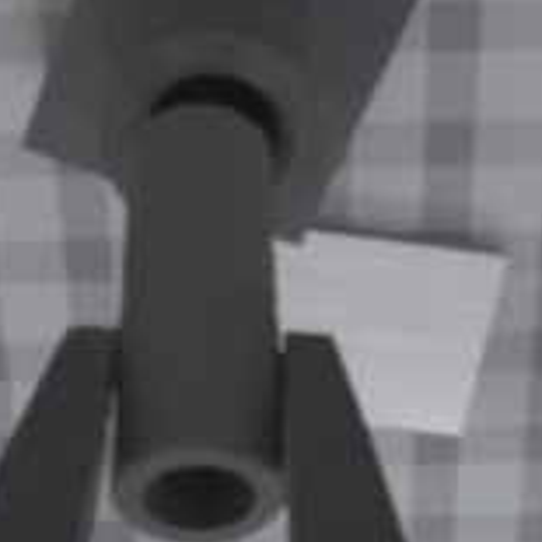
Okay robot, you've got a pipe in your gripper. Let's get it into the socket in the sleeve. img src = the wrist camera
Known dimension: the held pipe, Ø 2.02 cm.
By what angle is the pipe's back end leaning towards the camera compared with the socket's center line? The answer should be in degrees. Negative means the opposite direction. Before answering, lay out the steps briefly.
If it were straight, the pipe would be seen about 25° from end-on
It's seen about 42° from end-on
Its back end leans 42 - 25 = 17° farther from the camera, so its leading end points closer to the camera
Answer: -17
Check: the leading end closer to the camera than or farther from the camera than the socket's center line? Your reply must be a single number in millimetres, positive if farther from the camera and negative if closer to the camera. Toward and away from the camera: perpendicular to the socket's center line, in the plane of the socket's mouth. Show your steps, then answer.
Leading end at (199, 158), socket at (212, 141)
Gap along the axis ≈ 9.0 mm
Pushed straight in, it lands at (201, 133)
Its miss has a component of 7.8 px closer to the camera
Scale that way ≈ 6.16 px/mm
Offset = 7.8 / 6.16 = 1.3 mm
Answer: -1.3
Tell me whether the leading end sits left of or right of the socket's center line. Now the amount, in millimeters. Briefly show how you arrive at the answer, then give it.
Leading end at (199, 158), socket at (212, 141)
Gap along the axis ≈ 9.0 mm
Pushed straight in, it lands at (201, 133)
Its miss has a component of 11.9 px left
Scale that way ≈ 6.75 px/mm
Offset = 11.9 / 6.75 = 1.8 mm
Answer: left, 1.8 mm
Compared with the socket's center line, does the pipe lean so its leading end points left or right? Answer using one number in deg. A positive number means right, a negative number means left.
-3
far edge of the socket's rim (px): (208, 202)
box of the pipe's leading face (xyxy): [128, 104, 270, 209]
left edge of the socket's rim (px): (144, 136)
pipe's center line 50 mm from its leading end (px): (199, 446)
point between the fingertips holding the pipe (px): (200, 345)
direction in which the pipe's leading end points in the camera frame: [-0.02, -0.70, 0.72]
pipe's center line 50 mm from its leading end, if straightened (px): (184, 351)
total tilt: 17°
